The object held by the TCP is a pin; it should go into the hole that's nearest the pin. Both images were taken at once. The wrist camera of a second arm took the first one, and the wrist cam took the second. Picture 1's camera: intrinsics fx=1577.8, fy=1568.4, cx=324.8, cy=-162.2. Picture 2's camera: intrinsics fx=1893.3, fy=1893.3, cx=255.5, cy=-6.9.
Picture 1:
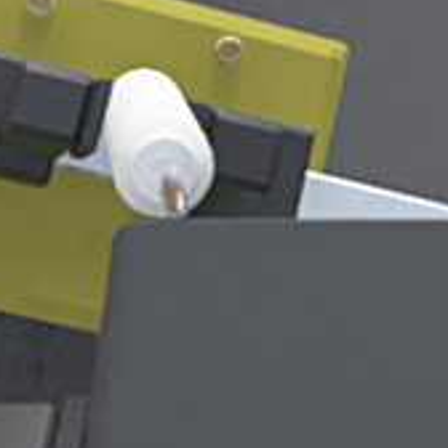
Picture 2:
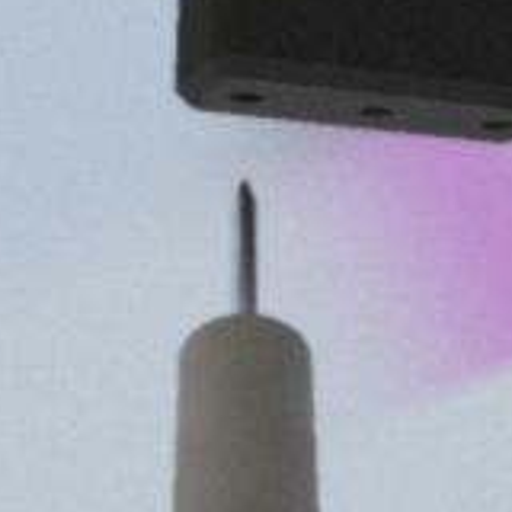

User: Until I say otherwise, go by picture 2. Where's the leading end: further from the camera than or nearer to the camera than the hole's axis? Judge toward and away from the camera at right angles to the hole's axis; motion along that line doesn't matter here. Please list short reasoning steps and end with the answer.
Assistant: Picture 2: leading end at [244, 178], hole at [246, 97]
Picture 1: leading end at [180, 212], hole at [179, 267]
Let g be the gap along the axis, d the offset away from picture 2's camera, and s the offset to the right in picture 2
s ≈ 0.0 mm
In picture 2 it looks 7.5 mm out along the axis: 0.97 g + 0.26 d = 7.5
In picture 1 it looks 5.2 mm out along the axis: 0.78 g + 0.61 d - 0.12 s = 5.2
Solving: g = 8.3 mm, d = -2.1 mm
Answer: nearer
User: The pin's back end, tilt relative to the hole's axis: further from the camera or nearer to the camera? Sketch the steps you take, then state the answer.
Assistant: If it were straight, the pin would be seen about 77° from end-on
It's seen about 39° from end-on
Its back end leans 77 - 39 = 38° nearer to the camera, so its leading end points further from the camera
Answer: nearer
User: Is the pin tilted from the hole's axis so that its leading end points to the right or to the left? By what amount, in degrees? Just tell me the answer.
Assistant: 1° left
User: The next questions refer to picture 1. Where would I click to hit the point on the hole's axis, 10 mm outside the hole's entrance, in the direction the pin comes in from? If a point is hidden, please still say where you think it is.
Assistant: [186, 185]
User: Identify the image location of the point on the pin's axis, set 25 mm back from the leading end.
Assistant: [162, 165]
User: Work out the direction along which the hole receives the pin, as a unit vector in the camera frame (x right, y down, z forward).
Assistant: [0.00, 0.59, -0.81]
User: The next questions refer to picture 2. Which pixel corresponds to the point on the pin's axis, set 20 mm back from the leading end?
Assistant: [245, 328]
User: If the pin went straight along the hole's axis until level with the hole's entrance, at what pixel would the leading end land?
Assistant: [246, 91]
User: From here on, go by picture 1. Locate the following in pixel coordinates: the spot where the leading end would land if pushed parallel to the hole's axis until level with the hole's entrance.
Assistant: [173, 282]
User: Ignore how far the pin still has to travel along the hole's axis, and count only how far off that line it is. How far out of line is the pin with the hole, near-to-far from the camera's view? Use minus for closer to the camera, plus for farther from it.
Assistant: +2.2 mm
